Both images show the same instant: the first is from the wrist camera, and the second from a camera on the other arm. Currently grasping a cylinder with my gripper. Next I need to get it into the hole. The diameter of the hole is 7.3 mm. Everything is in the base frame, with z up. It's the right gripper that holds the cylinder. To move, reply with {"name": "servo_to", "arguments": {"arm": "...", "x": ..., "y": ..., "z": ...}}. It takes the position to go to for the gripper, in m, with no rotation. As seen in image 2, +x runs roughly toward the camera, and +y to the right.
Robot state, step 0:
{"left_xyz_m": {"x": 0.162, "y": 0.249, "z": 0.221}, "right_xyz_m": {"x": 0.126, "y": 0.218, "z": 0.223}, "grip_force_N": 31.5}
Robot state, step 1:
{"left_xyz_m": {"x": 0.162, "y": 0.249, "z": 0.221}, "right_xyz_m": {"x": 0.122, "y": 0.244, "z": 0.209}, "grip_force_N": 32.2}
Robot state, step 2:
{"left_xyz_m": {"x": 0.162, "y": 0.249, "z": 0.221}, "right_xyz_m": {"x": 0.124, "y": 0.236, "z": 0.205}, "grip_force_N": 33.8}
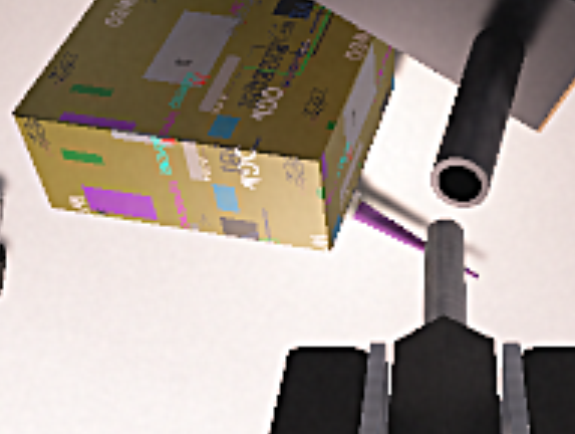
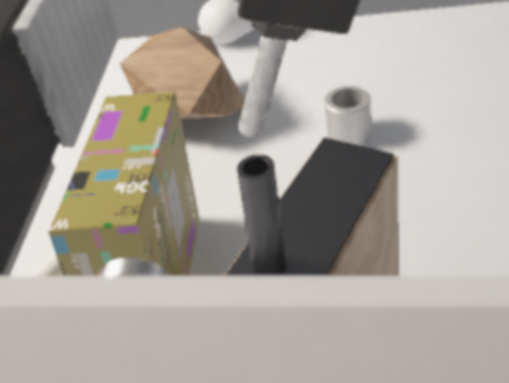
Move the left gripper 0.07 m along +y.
{"name": "servo_to", "arguments": {"arm": "left", "x": 0.162, "y": 0.319, "z": 0.221}}

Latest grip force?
33.8 N

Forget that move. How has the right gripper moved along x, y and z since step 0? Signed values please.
{"x": -0.002, "y": 0.018, "z": -0.018}

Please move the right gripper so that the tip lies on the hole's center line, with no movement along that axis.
{"name": "servo_to", "arguments": {"arm": "right", "x": 0.124, "y": 0.236, "z": 0.205}}
